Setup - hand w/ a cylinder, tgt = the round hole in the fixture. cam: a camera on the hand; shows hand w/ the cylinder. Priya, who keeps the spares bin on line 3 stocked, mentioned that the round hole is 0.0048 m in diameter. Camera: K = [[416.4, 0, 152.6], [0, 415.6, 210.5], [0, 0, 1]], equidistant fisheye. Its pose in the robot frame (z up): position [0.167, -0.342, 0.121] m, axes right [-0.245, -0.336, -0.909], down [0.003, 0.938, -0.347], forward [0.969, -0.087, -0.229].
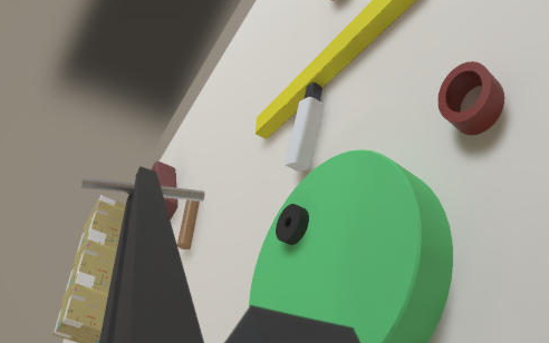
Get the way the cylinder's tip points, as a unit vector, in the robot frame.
[-0.15, -0.24, -0.96]
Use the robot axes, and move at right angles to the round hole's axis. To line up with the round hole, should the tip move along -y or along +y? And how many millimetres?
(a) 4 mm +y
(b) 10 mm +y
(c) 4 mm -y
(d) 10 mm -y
c
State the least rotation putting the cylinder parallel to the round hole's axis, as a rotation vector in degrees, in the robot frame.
[14, -9, 0]
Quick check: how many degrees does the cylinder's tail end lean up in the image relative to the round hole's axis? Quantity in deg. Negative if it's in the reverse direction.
-16
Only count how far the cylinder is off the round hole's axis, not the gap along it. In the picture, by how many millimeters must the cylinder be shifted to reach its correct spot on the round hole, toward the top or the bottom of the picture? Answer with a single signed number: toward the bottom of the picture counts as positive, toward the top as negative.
-4 mm
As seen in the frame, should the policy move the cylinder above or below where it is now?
Above
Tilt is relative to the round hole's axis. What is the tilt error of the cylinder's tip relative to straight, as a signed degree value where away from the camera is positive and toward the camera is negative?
-6°
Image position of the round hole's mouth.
(287, 222)
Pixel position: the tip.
(203, 196)
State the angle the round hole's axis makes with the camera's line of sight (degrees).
59 degrees
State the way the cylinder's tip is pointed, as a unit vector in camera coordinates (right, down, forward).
[0.99, 0.10, 0.10]
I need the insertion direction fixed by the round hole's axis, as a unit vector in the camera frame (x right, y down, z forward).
[0.91, 0.35, 0.23]
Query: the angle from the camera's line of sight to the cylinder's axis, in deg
78 degrees
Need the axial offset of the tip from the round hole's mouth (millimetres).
41 mm
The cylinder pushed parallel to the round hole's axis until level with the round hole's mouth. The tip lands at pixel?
(284, 229)
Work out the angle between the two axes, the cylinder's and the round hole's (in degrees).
17 degrees
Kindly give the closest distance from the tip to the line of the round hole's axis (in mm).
4 mm
